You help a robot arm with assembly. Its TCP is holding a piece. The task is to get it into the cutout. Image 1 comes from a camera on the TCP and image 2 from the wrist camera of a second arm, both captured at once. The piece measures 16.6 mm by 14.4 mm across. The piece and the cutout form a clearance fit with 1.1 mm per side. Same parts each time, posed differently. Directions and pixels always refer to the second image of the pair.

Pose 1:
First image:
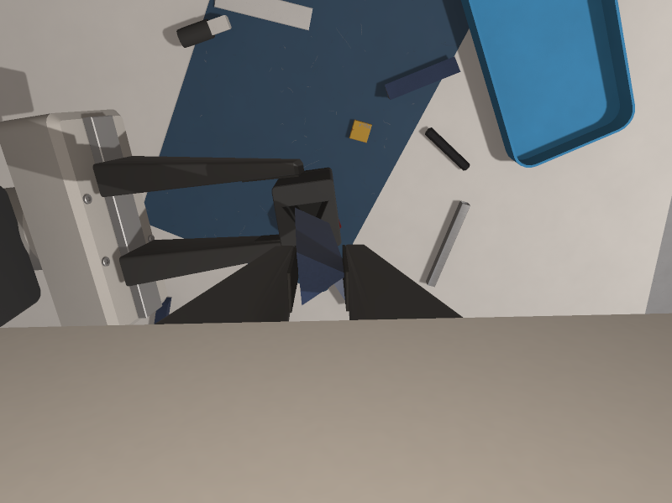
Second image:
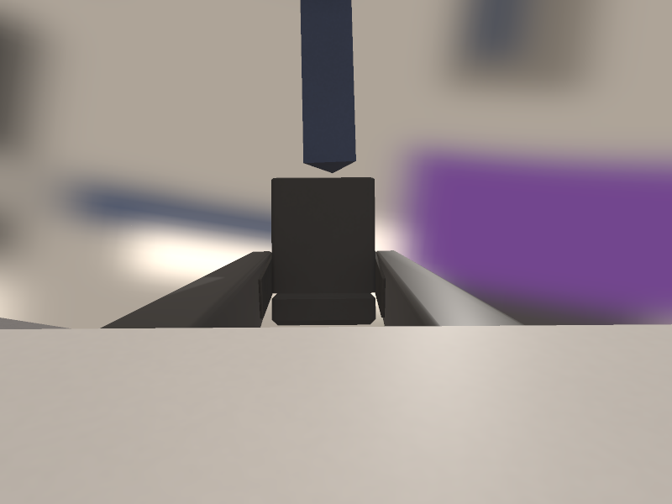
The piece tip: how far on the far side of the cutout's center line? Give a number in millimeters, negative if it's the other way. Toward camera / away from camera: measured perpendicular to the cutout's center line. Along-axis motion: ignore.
0.0
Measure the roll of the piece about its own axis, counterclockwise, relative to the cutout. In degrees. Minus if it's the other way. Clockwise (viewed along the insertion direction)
-33.4
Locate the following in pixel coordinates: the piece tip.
(330, 166)
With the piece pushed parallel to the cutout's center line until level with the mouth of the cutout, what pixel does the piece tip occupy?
(330, 184)

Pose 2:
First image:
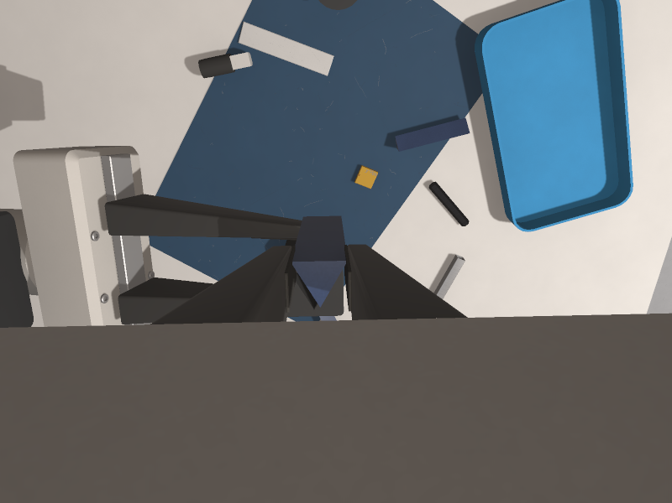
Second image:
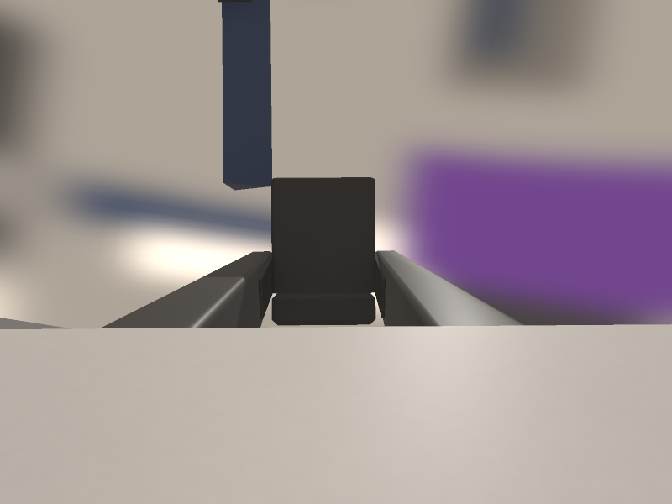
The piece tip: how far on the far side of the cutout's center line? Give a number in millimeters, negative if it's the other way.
7.7
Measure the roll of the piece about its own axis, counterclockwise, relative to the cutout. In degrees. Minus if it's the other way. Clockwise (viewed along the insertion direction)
0.0
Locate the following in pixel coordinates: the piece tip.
(243, 186)
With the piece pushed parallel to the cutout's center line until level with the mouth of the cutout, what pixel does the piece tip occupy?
(243, 187)

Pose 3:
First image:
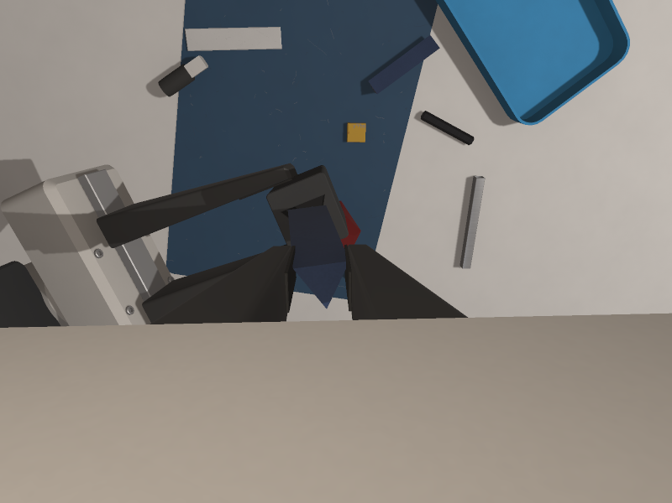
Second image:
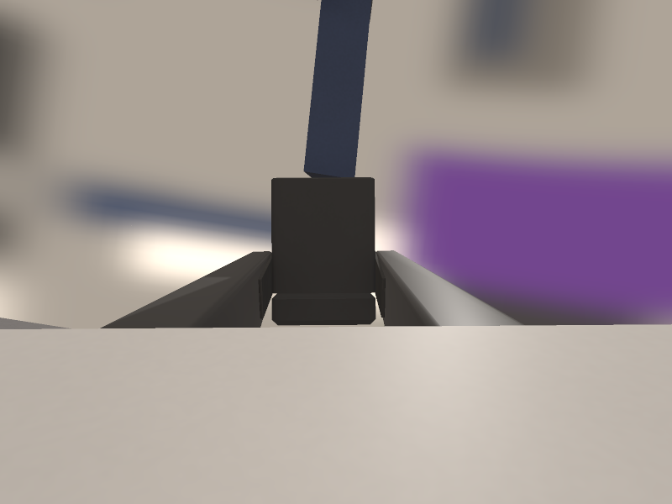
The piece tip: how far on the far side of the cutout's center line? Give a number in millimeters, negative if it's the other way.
0.0
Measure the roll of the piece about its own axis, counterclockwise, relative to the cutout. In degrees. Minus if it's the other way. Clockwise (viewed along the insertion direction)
-15.8
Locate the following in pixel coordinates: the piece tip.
(325, 178)
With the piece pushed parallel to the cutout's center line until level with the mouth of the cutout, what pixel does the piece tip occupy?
(326, 184)

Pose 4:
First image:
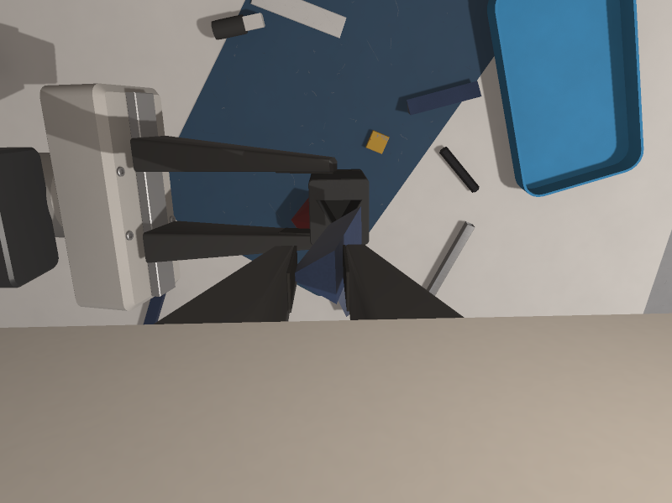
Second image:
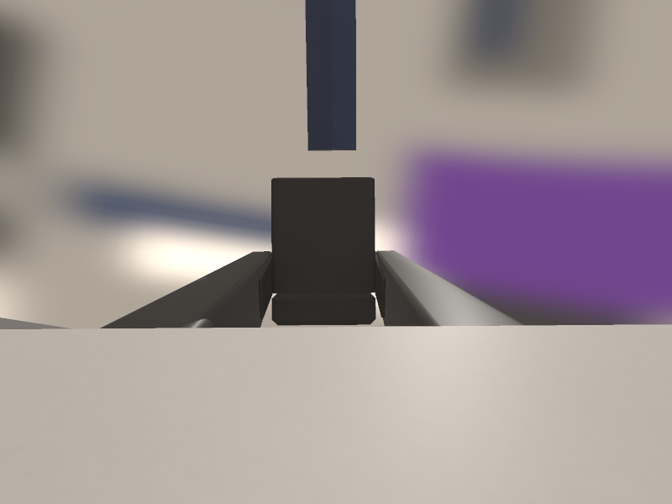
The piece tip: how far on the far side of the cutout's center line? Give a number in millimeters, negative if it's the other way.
4.5
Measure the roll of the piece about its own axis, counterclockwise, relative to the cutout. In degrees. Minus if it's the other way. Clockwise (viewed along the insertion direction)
31.0
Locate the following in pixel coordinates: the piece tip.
(332, 149)
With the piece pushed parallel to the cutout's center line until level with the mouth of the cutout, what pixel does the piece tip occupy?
(332, 186)
